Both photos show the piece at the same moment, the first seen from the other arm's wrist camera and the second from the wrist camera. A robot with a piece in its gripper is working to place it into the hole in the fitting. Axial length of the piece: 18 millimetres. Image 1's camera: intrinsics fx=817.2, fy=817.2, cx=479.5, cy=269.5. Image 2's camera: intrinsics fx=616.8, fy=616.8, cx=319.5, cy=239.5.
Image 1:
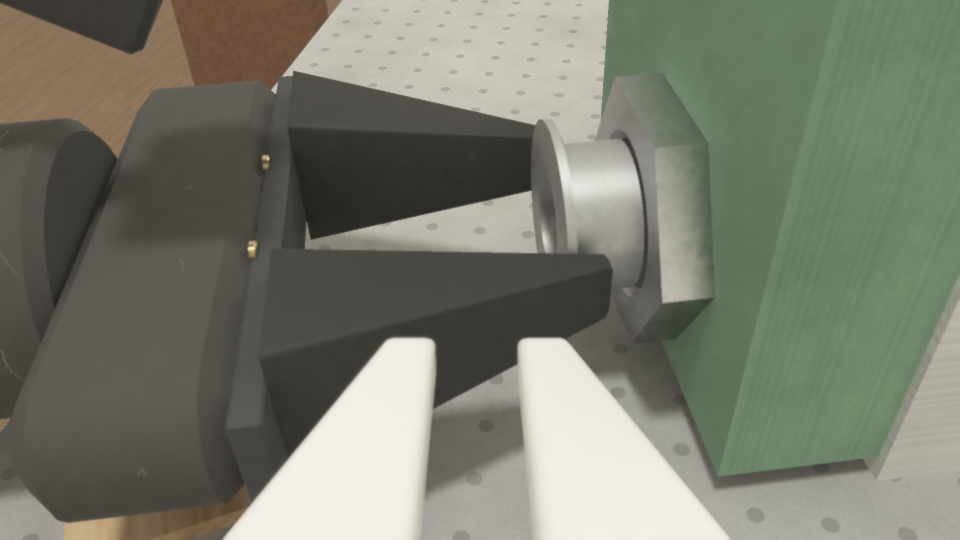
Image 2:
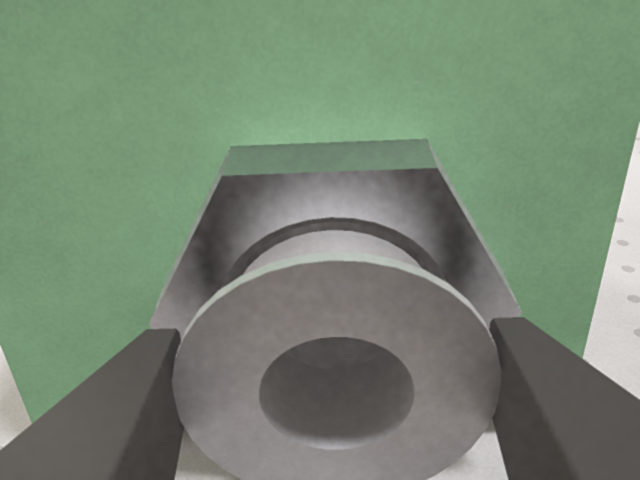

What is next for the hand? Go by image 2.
It's lined up and straight, so guide it straight in.
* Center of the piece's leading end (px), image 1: (622, 213)
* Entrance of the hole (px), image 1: (623, 214)
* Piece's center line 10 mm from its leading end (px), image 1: (581, 217)
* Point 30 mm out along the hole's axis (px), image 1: (499, 226)
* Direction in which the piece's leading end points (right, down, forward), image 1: [0.99, -0.10, 0.07]
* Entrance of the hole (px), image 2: (334, 319)
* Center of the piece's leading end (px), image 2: (333, 319)
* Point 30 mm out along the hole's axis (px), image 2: (339, 462)
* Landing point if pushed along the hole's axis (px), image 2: (333, 318)
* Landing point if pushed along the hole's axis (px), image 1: (623, 213)

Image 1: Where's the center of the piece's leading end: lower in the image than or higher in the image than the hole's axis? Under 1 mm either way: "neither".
neither
